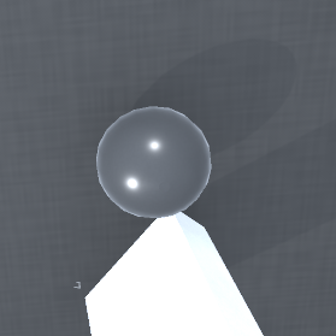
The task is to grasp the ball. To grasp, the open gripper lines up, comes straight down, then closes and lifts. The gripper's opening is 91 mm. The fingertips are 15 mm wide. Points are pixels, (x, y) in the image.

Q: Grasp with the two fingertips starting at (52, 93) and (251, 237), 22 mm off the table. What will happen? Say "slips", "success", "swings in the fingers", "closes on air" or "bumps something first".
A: success
